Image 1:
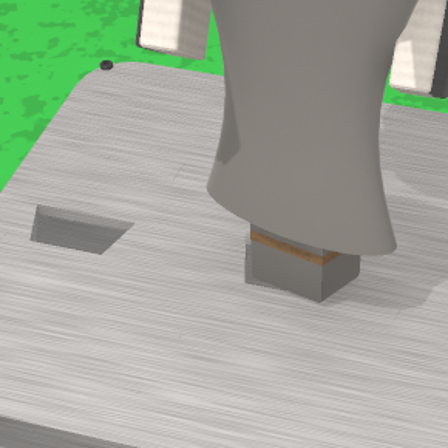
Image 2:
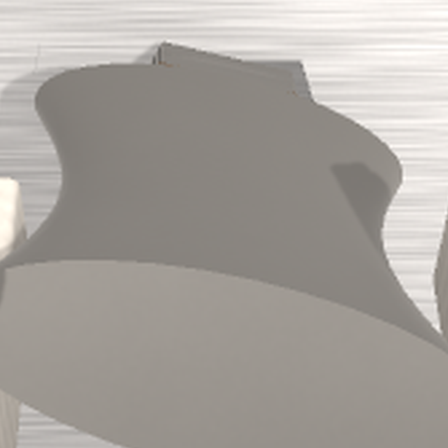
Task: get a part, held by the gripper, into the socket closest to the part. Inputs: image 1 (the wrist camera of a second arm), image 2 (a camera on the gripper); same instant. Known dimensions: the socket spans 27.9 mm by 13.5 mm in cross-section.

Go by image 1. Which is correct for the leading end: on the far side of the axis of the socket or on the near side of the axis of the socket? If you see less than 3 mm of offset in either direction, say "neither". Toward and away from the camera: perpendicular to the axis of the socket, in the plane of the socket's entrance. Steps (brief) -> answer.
Image 1: leading end at (298, 275), socket at (290, 272)
Image 2: leading end at (216, 96), socket at (234, 105)
Let g be the gap along the axis, d the offset away from image 1's camera, and s the offset to the right in image 1
s ≈ 2.1 mm
In image 1 it looks -0.9 mm out along the axis: 0.7 g + 0.71 d = -0.9
In image 2 it looks -1.6 mm out along the axis: 0.25 g + 0.96 d + 0.15 s = -1.6
Solving: g = 1.0 mm, d = -2.3 mm
Final answer: neither
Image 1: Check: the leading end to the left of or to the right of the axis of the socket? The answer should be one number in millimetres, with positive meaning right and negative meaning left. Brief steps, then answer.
Leading end at (298, 275), socket at (290, 272)
Gap along the axis ≈ 1.0 mm
Pushed straight in, it lands at (298, 278)
Its miss has a component of 8.4 px right
Scale that way ≈ 3.98 px/mm
Offset = 8.4 / 3.98 = 2.1 mm
Final answer: 2.1
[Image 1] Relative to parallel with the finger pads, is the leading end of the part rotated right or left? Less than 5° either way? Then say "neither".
neither
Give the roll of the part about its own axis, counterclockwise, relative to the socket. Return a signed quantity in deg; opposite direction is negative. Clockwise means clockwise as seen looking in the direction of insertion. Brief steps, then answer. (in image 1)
Across its leading end, its midline runs from (255, 259) to (343, 292)
Matched to the socket, that would run from (250, 266) to (347, 285)
So it's rolled about 13° clockwise
Final answer: -13
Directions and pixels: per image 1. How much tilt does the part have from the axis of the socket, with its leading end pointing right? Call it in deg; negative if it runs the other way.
-1
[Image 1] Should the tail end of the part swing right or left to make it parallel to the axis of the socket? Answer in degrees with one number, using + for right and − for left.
-1
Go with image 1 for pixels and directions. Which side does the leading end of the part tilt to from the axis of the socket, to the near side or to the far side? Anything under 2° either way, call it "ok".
Near side
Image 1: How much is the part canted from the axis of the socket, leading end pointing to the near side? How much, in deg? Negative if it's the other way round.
2
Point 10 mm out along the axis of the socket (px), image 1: (289, 243)
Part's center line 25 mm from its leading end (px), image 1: (299, 196)
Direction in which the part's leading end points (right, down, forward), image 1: [-0.04, 0.67, 0.75]
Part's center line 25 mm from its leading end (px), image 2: (219, 152)
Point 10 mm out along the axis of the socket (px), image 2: (237, 123)
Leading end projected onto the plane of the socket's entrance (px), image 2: (216, 94)
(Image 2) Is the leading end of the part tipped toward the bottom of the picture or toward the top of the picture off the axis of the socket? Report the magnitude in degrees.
3° up
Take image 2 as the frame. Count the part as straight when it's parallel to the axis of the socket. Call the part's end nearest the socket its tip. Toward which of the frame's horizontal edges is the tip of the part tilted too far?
Toward the top edge
